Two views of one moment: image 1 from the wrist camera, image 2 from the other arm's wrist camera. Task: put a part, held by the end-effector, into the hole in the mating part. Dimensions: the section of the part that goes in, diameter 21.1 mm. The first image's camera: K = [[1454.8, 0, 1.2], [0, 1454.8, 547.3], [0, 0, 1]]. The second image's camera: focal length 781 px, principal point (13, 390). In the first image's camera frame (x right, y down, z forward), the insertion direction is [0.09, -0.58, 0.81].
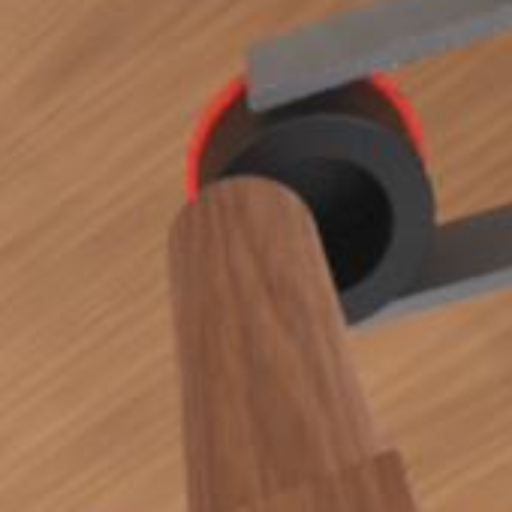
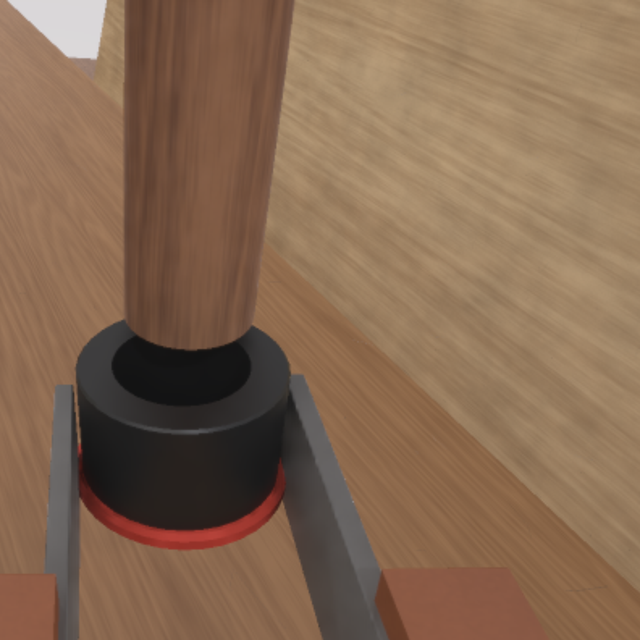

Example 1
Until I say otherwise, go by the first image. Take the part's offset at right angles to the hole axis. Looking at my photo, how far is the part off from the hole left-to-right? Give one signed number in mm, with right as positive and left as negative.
-10.6 mm
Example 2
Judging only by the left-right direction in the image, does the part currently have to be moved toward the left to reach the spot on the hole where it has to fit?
No
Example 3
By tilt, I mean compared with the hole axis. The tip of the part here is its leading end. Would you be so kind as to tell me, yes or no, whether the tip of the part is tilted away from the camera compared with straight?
Yes
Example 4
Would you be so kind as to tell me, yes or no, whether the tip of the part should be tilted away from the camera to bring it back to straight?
No
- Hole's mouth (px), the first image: (315, 230)
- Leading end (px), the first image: (241, 248)
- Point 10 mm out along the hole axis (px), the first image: (322, 260)
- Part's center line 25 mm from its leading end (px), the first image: (255, 324)
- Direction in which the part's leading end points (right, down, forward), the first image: [0.06, -0.56, 0.83]
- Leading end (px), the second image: (187, 311)
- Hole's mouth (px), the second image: (180, 363)
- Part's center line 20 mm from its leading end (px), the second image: (195, 199)
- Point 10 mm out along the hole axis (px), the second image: (181, 309)
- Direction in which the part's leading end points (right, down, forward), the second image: [0.09, 0.77, 0.63]
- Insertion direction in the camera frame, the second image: [0.11, 0.79, 0.60]
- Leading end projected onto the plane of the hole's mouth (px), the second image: (187, 326)
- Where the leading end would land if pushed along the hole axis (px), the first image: (240, 239)
